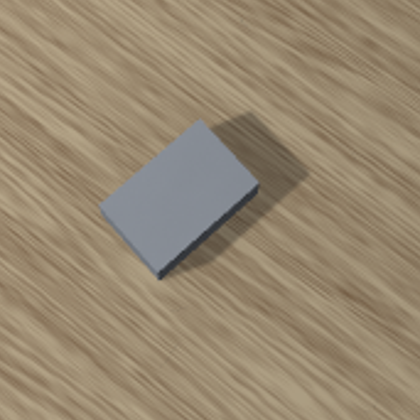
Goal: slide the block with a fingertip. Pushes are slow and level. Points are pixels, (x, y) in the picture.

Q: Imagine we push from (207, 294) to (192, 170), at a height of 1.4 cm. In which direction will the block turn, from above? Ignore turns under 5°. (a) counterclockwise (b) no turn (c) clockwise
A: a
